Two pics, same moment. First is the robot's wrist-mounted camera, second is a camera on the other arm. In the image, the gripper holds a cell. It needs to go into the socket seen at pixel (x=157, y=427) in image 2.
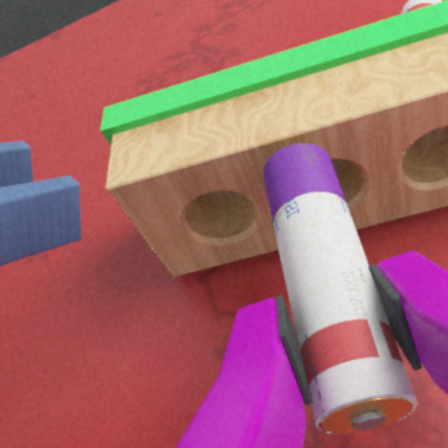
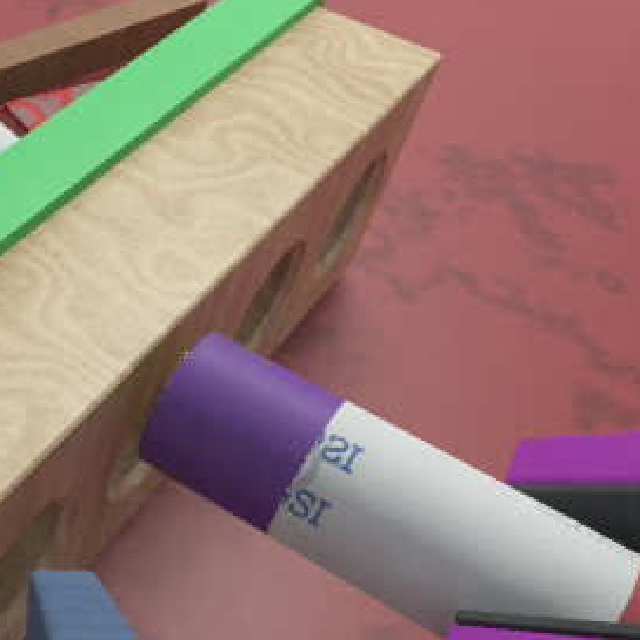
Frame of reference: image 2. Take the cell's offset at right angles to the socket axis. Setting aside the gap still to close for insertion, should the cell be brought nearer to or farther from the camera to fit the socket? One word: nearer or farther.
farther
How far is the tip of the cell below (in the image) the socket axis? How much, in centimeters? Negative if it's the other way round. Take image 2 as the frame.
-0.49
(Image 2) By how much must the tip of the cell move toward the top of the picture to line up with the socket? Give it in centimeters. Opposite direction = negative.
-0.49
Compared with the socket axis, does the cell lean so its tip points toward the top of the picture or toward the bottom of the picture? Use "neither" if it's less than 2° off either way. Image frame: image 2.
neither
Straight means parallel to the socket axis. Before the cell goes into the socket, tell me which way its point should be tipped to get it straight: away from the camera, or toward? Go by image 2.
Away
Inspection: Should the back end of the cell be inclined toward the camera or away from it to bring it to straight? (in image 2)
The back end should be inclined 1.7° toward the camera.
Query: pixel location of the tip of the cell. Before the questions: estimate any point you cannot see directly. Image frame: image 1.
(296, 169)
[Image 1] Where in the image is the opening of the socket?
(328, 190)
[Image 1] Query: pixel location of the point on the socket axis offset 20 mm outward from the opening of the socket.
(343, 244)
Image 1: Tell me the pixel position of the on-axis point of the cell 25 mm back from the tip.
(317, 242)
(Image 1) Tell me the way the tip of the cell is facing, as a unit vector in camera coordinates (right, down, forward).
[-0.14, -0.75, 0.65]
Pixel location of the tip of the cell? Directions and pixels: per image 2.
(175, 395)
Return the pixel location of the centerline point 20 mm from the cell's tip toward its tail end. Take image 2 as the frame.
(324, 478)
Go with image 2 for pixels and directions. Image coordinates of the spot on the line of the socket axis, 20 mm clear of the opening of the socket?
(288, 505)
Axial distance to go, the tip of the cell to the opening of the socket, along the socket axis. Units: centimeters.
0.32 cm
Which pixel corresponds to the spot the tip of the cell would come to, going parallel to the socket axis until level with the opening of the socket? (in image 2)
(153, 382)
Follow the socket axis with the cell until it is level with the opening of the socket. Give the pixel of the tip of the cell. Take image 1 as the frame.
(294, 161)
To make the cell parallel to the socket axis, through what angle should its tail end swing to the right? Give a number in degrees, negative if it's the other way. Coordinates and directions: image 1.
-1.7
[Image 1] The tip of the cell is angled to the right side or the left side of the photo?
It is angled to the left side.
